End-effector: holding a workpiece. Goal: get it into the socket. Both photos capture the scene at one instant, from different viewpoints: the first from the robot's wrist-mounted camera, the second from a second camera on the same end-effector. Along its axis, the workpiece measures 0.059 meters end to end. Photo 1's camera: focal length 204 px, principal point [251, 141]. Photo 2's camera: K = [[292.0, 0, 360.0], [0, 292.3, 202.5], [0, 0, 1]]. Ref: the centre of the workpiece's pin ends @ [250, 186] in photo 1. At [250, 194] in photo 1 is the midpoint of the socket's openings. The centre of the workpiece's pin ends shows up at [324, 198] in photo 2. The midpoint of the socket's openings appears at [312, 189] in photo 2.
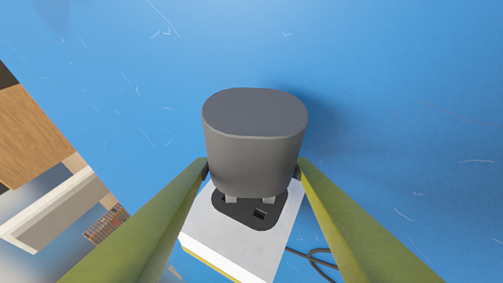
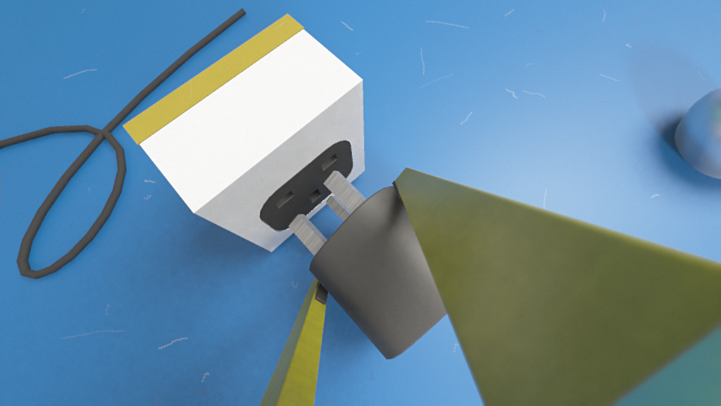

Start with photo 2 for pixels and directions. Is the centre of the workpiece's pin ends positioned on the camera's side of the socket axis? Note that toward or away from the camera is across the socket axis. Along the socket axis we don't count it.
No

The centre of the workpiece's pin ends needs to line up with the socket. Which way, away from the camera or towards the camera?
Towards

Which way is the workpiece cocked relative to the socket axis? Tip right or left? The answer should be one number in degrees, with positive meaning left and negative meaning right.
0.0

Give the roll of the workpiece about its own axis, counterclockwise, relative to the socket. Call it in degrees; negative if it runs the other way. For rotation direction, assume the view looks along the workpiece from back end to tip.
26.7

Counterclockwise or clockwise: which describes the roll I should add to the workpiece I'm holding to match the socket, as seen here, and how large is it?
Clockwise, 26.7°.

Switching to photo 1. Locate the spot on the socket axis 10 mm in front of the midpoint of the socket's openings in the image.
[251, 185]

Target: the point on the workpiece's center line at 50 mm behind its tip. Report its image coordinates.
[254, 125]

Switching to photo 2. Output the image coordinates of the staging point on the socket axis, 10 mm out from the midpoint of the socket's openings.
[328, 206]

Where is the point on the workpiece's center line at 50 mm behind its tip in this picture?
[413, 292]

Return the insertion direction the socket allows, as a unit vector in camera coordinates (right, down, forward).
[-0.69, -0.69, 0.24]

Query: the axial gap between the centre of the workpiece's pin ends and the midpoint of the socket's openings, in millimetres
5.9 mm

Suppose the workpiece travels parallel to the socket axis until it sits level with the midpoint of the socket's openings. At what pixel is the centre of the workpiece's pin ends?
[314, 188]

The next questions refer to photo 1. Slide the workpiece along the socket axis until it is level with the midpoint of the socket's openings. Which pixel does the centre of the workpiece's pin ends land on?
[249, 192]
